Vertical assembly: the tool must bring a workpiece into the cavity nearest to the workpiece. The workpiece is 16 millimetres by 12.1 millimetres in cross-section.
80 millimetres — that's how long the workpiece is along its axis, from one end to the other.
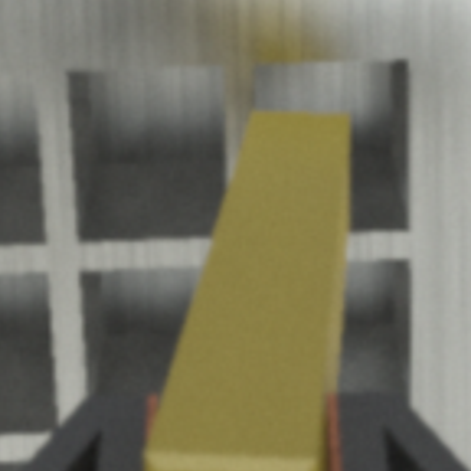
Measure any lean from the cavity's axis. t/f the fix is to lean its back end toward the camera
false
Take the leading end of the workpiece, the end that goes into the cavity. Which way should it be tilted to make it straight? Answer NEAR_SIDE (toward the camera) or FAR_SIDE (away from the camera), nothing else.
NEAR_SIDE
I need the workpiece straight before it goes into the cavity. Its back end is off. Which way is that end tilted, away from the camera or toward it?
Toward the camera.
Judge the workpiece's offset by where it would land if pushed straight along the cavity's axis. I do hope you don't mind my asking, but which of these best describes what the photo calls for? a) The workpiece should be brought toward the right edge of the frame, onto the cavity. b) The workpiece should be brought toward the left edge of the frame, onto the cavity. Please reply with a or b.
a
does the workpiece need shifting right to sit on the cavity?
yes
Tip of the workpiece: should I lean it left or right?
Left.
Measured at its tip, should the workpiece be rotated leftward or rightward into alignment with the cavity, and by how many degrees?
Leftward, 5°
